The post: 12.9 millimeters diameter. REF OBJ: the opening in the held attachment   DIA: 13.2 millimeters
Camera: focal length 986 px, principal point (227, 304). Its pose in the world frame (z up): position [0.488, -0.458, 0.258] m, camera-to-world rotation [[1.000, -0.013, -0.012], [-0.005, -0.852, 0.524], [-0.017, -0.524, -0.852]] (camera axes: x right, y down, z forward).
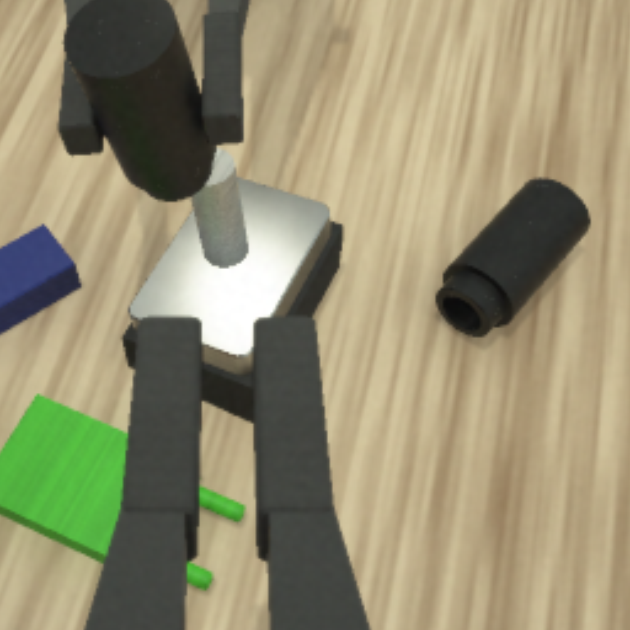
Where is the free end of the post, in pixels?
(209, 166)

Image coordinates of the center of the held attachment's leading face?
(175, 170)

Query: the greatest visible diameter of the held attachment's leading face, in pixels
75

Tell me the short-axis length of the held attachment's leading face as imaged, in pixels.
60

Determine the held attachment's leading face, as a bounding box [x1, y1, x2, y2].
[139, 140, 212, 202]

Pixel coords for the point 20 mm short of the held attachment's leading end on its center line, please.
(155, 121)

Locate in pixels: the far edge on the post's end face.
(205, 148)

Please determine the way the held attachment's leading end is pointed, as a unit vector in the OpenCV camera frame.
[0.19, 0.45, 0.87]

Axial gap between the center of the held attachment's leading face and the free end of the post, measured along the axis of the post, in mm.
3.1 mm

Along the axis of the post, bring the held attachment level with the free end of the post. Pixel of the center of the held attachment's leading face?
(177, 178)

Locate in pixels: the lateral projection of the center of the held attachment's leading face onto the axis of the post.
(207, 158)

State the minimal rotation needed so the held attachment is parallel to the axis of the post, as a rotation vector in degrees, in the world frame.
[-7, 4, -1]

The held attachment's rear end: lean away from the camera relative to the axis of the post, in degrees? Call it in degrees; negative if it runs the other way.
-6

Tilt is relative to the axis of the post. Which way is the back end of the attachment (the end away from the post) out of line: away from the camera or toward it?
Toward it

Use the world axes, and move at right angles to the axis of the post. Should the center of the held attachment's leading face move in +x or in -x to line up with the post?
+x

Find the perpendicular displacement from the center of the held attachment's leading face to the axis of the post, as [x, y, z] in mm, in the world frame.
[7.9, 3.4, 0.6]

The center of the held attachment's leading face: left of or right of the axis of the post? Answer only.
left

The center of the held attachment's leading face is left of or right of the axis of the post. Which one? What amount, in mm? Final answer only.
8.4 mm left

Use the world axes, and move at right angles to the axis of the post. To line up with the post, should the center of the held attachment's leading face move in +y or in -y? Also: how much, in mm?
3.4 mm +y

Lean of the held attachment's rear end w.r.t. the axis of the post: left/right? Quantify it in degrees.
5° left

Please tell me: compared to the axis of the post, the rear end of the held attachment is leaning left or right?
left
